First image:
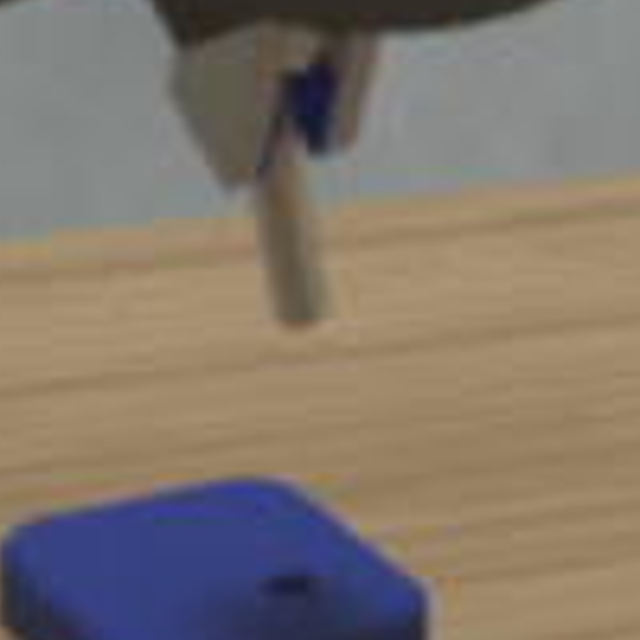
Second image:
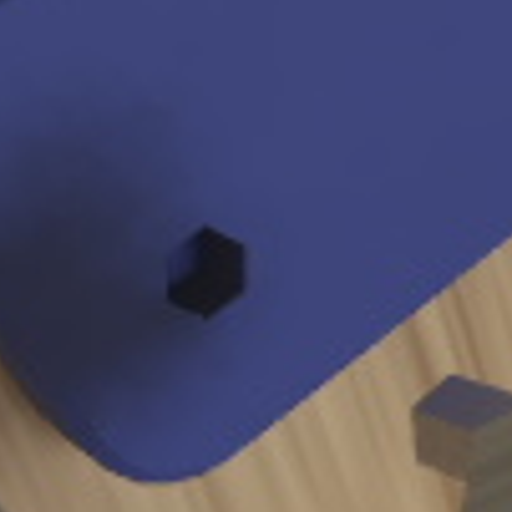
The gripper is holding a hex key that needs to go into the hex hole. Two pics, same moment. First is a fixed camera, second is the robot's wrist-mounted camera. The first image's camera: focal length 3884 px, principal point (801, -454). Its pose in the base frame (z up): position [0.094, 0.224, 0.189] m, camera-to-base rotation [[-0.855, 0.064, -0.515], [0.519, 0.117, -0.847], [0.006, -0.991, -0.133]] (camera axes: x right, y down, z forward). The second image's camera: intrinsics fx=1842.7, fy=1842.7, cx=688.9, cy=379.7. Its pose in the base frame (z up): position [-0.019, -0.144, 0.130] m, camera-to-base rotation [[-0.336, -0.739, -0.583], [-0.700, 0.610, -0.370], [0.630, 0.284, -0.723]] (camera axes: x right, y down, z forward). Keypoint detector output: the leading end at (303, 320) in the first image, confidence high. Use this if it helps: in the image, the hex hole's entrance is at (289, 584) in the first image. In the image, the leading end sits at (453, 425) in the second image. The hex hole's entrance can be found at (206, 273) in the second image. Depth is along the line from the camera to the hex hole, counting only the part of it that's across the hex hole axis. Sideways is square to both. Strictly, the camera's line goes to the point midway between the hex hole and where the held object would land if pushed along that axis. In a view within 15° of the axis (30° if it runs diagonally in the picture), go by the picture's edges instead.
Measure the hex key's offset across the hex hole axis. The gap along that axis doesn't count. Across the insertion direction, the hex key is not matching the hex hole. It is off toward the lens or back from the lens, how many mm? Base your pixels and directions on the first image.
Back from the lens, 1.0 mm.

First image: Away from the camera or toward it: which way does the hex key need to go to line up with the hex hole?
toward

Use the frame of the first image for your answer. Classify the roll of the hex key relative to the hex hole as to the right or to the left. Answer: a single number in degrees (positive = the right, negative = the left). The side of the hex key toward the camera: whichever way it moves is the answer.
2

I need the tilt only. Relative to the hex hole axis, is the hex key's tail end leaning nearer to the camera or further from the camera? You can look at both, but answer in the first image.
Nearer

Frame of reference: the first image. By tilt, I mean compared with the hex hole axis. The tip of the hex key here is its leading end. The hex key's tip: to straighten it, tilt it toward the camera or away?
Toward, by 5°.

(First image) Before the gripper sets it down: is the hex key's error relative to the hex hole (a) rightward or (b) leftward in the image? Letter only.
a
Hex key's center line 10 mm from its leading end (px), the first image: (287, 239)
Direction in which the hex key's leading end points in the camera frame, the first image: [0.15, 0.96, 0.23]
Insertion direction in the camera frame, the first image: [-0.01, 0.99, 0.13]
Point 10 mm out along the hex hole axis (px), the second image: (270, 308)
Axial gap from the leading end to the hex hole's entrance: 31.3 mm
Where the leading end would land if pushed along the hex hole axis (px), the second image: (222, 295)
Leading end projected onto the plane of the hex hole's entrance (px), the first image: (306, 580)

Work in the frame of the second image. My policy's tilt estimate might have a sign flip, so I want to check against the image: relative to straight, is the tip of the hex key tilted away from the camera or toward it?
The tip is tilted away from the camera.

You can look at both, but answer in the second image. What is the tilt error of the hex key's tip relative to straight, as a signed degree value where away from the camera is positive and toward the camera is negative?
+10°

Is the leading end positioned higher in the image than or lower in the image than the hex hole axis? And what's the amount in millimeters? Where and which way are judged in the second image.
0.9 mm lower

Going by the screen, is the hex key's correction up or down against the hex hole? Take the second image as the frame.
The correction is up on the screen.
